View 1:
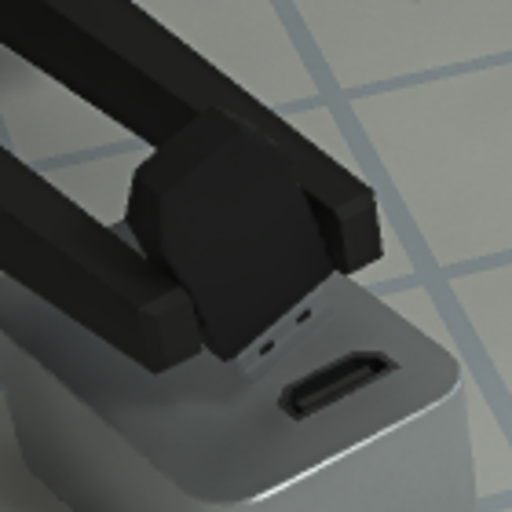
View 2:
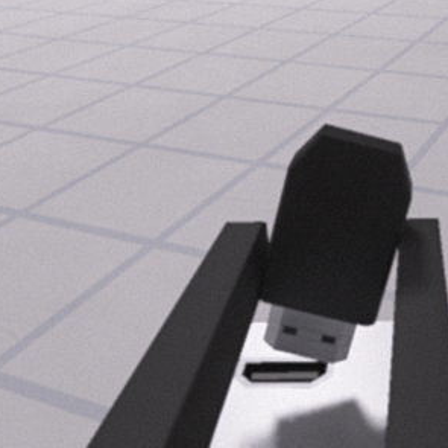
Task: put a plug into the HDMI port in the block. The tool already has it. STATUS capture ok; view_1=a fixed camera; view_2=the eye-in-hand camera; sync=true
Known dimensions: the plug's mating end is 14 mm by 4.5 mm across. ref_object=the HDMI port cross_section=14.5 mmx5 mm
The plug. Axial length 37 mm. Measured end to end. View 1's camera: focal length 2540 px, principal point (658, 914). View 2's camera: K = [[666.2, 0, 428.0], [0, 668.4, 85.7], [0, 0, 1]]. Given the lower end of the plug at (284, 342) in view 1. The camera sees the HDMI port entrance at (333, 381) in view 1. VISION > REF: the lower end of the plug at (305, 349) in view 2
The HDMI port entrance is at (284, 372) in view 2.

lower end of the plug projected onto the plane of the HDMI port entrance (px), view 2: (308, 383)
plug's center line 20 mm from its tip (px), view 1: (234, 243)
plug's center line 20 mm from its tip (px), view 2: (335, 239)
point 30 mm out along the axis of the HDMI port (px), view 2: (265, 217)
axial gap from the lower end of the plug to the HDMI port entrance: 7 mm

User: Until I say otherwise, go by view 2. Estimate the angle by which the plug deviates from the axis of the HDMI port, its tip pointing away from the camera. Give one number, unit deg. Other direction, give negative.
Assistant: -3

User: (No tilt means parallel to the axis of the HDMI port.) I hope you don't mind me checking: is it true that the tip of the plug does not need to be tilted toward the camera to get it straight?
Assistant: Yes

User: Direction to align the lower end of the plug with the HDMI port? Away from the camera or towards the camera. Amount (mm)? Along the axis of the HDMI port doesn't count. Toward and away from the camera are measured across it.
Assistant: 4 mm away

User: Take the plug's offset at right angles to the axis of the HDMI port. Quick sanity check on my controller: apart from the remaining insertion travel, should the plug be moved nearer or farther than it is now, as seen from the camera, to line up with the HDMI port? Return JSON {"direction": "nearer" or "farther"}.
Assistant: {"direction": "farther"}

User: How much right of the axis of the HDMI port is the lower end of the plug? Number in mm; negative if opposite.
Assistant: 4
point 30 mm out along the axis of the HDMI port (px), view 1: (300, 179)
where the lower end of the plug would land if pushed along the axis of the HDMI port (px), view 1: (292, 387)

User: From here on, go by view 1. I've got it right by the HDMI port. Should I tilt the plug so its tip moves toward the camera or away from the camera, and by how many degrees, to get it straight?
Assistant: Tip toward the camera, 15°

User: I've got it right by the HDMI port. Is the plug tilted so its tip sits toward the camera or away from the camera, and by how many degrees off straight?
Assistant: Tip away from the camera, 15°
